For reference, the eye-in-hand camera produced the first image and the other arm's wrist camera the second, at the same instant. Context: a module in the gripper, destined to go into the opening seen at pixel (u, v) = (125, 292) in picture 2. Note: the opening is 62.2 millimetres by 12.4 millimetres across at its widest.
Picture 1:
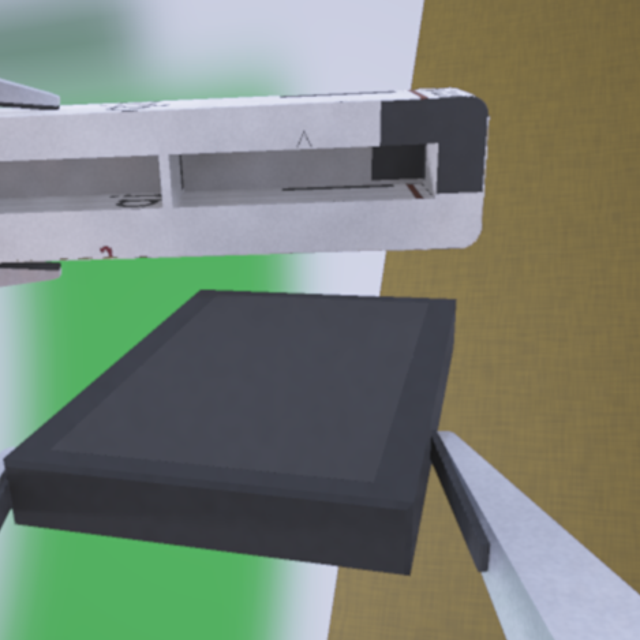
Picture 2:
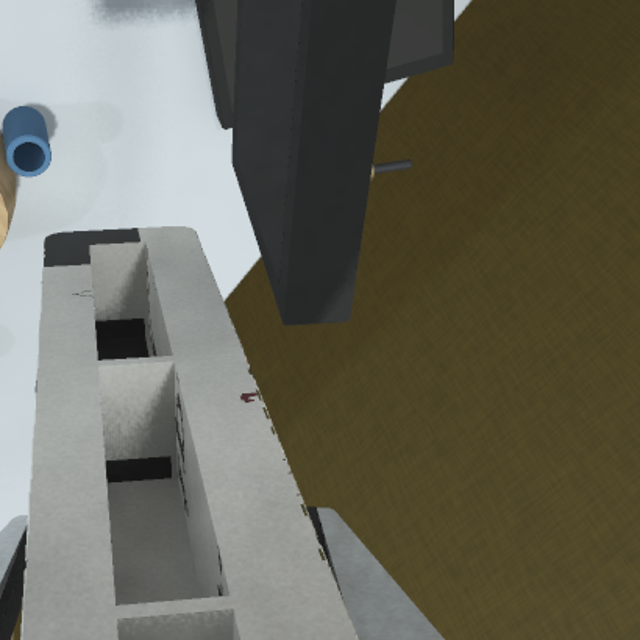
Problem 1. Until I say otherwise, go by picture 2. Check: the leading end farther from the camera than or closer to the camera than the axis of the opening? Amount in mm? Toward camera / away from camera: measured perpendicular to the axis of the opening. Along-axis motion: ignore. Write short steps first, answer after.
Leading end at [283, 235], opening at [125, 292]
Gap along the axis ≈ 8.0 mm
Pushed straight in, it lands at [282, 274]
Its miss has a component of 15.1 px farther from the camera
Scale that way ≈ 1.75 px/mm
Offset = 15.1 / 1.75 = 8.6 mm
Answer: Farther, 8.6 mm
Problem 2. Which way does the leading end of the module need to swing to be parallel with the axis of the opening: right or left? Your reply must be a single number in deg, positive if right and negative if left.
2
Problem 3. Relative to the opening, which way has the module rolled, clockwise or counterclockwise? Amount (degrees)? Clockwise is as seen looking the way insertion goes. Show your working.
Across its leading end, its midline runs from [258, 237] to [308, 234]
Matched to the opening, that would run from [258, 237] to [308, 234]
So it's rolled about 0°
Answer: 0°
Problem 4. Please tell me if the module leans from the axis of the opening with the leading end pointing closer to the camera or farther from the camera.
Farther
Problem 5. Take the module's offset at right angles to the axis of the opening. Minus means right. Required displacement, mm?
31.0 mm
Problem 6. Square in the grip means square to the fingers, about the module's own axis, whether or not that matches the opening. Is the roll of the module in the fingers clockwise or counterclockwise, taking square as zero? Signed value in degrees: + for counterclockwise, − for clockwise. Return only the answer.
0
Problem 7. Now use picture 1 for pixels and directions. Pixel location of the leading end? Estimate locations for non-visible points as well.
[324, 316]
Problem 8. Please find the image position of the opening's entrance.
[301, 176]
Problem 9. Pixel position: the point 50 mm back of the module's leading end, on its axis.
[271, 397]
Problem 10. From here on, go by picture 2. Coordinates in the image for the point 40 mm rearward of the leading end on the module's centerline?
[301, 23]
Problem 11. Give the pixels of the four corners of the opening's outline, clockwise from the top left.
[89, 245], [145, 241], [172, 355], [97, 360]
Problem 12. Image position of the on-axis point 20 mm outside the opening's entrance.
[119, 188]
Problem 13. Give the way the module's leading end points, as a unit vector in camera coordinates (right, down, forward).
[0.00, 0.72, 0.69]
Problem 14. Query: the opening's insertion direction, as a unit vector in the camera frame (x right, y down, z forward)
[0.02, 0.86, 0.51]
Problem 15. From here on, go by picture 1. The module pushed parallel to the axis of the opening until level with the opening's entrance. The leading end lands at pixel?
[323, 306]
